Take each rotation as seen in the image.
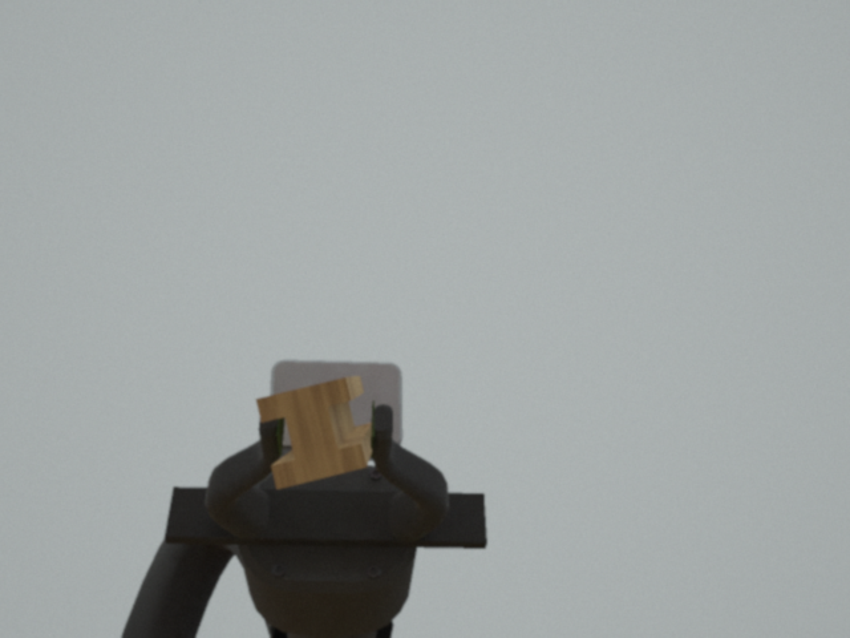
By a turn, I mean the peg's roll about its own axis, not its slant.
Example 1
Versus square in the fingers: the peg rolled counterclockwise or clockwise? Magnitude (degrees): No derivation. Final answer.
Counterclockwise, 15°
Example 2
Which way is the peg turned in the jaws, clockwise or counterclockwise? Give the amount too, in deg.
Counterclockwise, 15°
